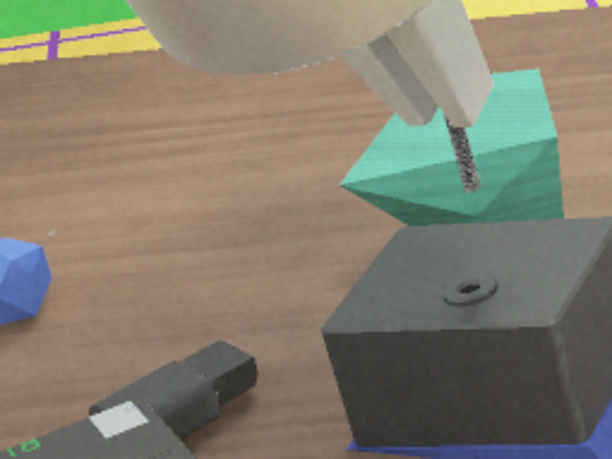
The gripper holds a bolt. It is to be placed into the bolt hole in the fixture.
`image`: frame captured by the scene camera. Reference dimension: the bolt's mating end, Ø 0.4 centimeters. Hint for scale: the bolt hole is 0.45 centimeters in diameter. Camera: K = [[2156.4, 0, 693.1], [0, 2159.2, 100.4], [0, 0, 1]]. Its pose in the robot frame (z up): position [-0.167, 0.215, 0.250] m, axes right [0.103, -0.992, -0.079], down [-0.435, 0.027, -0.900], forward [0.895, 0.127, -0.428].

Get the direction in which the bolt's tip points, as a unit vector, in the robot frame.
[-0.03, -0.14, -0.99]
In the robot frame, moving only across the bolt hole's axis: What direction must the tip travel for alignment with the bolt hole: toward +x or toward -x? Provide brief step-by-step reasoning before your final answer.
Move to the right ≈ -6.2 mm, along [0.31, -0.94, 0.11]
Move further from the camera ≈ -8.1 mm, along [0.95, 0.31, -0.06]
x: -6.2 × 0.31 + -8.1 × 0.95 = -9.6 mm
So: -x
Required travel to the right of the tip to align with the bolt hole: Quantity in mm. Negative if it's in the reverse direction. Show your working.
Tip at (473, 188), bolt hole at (469, 286)
Gap along the axis ≈ 18.7 mm
Pushed straight in, it lands at (492, 262)
Its miss has a component of 28.5 px to the right
Scale that way ≈ 4.59 px/mm
Offset = 28.5 / 4.59 = 6.2 mm
So: -6.2
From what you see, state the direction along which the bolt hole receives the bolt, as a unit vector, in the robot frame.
[-0.02, -0.12, -0.99]
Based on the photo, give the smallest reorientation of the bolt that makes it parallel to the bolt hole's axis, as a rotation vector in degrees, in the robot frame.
[1, -1, 0]
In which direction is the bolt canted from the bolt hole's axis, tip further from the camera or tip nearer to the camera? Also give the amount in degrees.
Nearer, 1°
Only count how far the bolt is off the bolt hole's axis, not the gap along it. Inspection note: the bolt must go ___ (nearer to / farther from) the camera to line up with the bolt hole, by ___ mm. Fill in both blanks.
Nearer to, 8.1 mm
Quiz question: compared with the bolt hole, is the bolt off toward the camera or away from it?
Away from it
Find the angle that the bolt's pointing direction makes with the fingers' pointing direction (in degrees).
23°
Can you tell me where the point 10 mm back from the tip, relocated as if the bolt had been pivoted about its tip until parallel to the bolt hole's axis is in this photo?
(462, 147)
